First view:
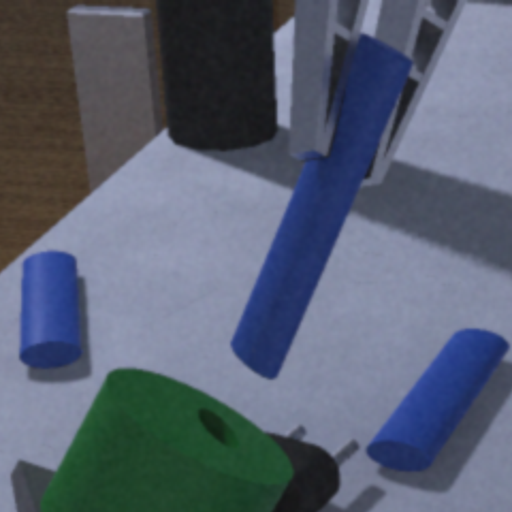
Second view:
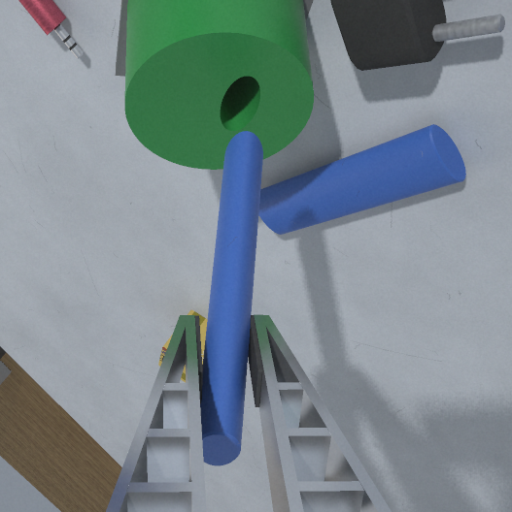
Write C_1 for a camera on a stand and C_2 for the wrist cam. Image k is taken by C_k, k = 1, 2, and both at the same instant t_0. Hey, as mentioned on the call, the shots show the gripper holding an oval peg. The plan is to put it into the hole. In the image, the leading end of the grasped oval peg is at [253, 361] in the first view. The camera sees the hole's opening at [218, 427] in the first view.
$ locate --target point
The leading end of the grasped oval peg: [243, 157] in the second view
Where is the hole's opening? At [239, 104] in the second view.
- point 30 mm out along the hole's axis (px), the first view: [273, 330]
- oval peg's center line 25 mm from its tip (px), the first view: [290, 274]
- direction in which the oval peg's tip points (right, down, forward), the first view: [-0.41, 0.84, 0.36]
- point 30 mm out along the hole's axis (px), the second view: [245, 189]
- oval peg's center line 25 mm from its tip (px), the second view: [237, 232]
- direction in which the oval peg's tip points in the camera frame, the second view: [0.11, -0.89, 0.45]
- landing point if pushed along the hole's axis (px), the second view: [240, 101]
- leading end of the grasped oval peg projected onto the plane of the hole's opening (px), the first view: [216, 425]
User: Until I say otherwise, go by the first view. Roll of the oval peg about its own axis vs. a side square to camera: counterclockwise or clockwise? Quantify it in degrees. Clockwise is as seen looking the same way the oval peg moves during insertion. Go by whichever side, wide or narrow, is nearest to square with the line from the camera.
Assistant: counterclockwise, 33°
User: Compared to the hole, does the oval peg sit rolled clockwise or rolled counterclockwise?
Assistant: counterclockwise
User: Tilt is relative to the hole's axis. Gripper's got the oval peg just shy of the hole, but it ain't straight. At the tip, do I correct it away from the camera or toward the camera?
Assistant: Toward
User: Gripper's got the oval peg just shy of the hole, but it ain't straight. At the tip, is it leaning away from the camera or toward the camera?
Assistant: Away
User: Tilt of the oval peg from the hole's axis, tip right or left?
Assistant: right
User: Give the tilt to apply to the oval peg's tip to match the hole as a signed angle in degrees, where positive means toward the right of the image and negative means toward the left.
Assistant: -6°
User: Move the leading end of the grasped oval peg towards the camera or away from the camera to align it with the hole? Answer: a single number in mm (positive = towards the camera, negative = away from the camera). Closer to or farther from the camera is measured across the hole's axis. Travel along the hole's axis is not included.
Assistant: 1.0
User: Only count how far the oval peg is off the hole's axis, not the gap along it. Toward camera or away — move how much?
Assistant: 1.0 mm toward the camera.
